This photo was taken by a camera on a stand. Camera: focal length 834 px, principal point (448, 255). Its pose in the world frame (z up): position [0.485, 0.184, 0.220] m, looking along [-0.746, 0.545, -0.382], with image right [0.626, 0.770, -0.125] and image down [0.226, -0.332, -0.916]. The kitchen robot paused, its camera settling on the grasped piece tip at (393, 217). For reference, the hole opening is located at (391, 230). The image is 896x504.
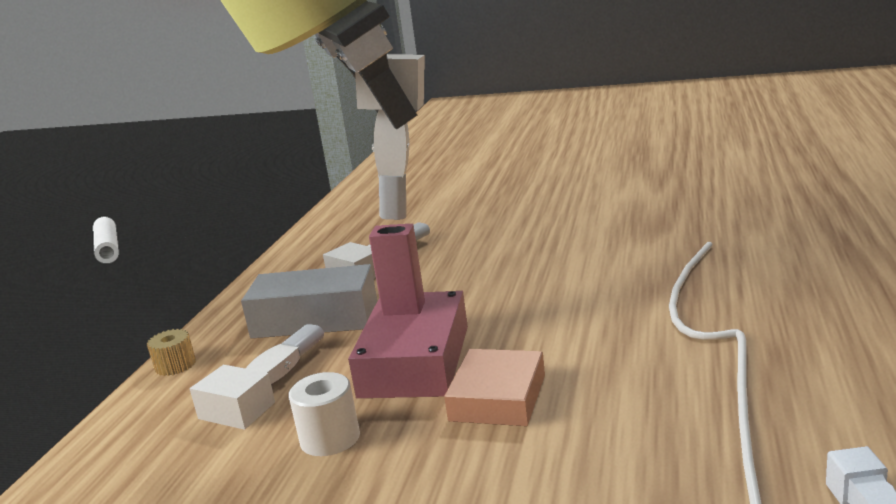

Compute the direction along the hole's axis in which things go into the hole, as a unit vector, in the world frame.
[0.00, 0.00, -1.00]
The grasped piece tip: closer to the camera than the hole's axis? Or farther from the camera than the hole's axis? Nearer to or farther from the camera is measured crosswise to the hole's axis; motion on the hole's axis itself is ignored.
Closer
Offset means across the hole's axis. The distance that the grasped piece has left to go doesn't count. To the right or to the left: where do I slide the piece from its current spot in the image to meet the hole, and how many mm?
To the left, 2 mm
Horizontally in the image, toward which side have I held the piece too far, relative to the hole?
The right.
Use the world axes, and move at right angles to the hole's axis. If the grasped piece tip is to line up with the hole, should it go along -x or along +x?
-x
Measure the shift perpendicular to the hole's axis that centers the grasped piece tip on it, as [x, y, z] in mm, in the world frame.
[-3.3, -0.3, 0.0]
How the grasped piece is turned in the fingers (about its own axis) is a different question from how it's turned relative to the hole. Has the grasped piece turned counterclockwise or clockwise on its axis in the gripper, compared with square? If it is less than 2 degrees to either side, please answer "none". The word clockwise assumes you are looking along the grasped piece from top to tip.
Clockwise
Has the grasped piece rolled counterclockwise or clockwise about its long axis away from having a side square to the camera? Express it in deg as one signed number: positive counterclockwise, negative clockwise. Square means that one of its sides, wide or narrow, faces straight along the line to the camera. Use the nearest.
-12
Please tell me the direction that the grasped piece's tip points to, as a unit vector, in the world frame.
[-0.04, -0.13, -0.99]
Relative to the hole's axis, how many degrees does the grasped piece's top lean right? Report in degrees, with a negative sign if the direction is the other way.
+8
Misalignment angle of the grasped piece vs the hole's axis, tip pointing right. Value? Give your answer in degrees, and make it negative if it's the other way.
-8
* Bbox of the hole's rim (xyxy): [377, 226, 405, 233]
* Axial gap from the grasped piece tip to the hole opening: 8 mm
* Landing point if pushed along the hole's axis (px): (395, 231)
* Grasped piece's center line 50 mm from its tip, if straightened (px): (378, 122)
